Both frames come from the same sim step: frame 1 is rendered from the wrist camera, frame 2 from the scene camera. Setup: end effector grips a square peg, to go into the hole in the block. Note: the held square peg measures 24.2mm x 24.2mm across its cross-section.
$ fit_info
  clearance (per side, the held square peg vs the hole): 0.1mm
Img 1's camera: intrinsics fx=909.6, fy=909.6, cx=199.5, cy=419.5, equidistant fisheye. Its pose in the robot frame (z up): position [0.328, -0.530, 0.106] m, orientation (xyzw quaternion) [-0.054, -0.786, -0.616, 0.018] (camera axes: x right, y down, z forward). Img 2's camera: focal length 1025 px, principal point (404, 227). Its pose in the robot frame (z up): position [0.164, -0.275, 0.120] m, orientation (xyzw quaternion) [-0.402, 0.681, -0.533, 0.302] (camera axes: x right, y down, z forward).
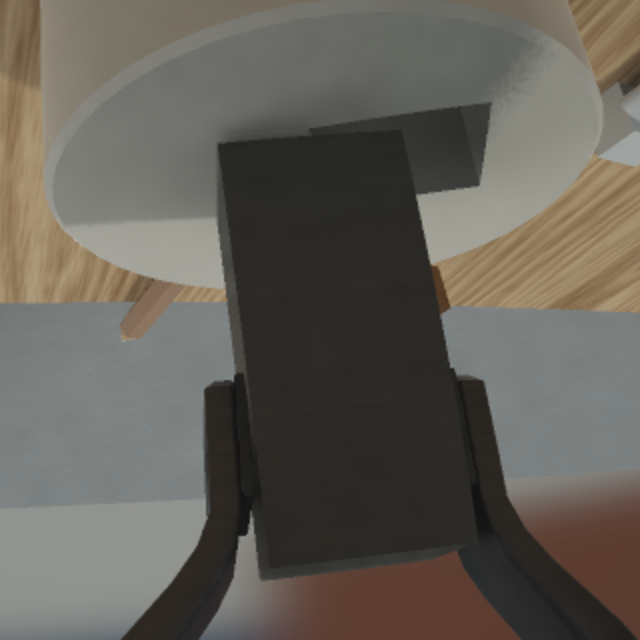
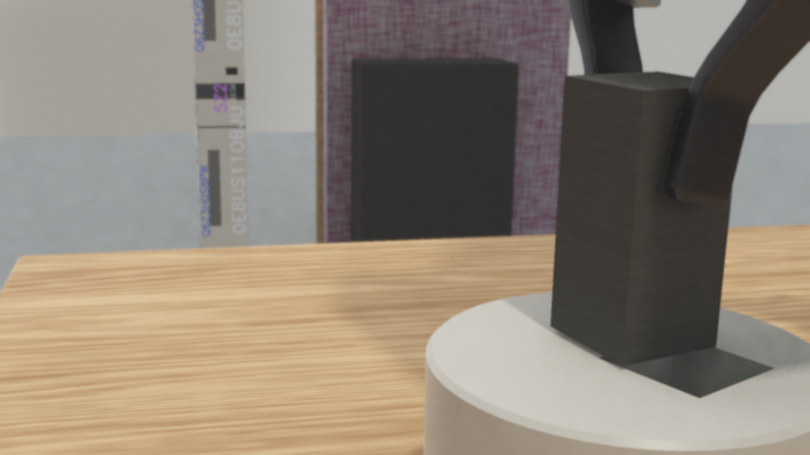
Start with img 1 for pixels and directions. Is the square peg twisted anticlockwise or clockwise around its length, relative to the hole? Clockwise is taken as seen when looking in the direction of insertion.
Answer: Clockwise

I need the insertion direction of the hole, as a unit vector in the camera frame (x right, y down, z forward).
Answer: [-0.09, -0.97, 0.24]

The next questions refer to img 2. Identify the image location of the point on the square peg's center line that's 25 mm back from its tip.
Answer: (640, 221)

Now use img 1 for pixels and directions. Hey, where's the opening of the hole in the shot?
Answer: (401, 159)

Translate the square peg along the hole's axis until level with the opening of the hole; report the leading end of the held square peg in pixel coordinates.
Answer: (301, 172)

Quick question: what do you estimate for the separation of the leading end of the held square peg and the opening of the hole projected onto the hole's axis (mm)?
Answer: 1.2

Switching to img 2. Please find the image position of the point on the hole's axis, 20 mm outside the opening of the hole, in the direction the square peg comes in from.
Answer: (694, 266)

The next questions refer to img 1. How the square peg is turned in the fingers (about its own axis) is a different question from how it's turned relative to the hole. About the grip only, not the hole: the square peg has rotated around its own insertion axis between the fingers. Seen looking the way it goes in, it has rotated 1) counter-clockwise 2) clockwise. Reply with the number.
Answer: 1

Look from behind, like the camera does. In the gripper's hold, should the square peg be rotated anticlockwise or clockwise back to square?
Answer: It should be rotated clockwise by 2 degrees.

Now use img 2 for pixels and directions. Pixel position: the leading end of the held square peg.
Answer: (631, 336)

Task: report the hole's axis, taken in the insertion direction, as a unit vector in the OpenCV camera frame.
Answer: [-0.02, 0.97, 0.25]

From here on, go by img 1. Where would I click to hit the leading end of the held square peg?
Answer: (302, 179)

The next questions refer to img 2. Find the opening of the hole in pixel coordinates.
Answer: (685, 363)

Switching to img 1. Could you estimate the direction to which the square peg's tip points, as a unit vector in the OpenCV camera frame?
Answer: [-0.10, -0.97, 0.24]

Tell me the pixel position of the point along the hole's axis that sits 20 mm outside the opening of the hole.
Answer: (427, 289)

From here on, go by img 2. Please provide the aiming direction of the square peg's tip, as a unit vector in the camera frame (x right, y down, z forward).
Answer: [-0.02, 0.97, 0.26]

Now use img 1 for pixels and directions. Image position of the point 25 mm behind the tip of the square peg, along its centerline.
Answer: (329, 347)

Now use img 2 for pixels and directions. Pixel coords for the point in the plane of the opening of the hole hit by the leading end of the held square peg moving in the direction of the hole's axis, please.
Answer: (630, 341)
